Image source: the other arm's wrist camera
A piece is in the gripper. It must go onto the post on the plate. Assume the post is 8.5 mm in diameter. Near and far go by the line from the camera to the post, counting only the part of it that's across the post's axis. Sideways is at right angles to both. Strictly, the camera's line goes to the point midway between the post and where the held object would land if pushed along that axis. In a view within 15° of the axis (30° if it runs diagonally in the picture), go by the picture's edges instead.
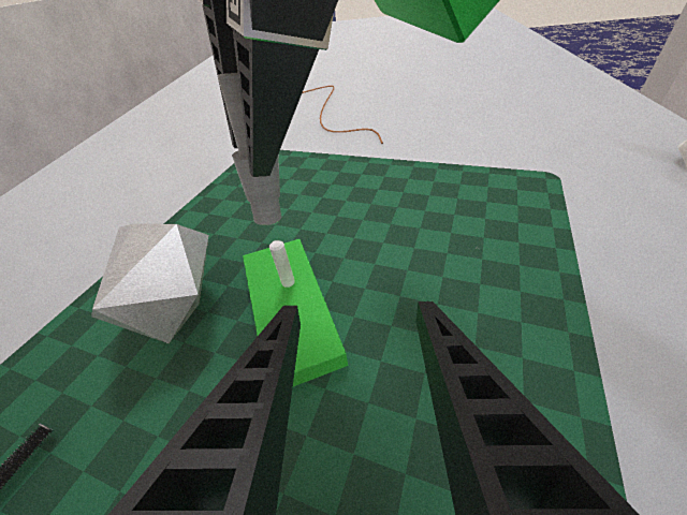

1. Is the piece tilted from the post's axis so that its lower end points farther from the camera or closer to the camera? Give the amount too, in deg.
8 degrees closer

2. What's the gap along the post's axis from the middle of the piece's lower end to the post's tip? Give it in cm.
1.8 cm

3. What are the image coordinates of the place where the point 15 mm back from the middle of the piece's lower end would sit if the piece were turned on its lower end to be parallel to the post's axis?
(260, 195)

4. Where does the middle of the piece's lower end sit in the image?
(268, 218)

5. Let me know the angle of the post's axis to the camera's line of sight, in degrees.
51

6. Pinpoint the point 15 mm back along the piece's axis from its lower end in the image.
(262, 192)

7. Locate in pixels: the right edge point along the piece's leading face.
(281, 216)

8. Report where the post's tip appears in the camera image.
(275, 244)

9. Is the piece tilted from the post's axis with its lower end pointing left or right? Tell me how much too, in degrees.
6 degrees left

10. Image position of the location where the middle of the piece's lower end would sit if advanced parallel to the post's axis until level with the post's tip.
(276, 243)

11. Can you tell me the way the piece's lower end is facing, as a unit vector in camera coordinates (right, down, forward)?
[0.04, 0.82, 0.57]
